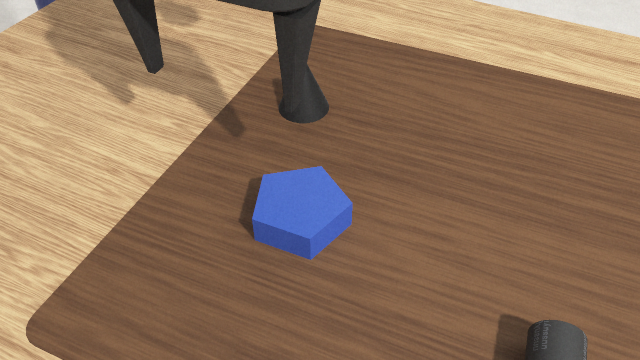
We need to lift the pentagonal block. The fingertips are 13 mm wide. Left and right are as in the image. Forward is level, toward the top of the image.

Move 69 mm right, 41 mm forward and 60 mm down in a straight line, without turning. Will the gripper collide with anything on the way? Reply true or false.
false
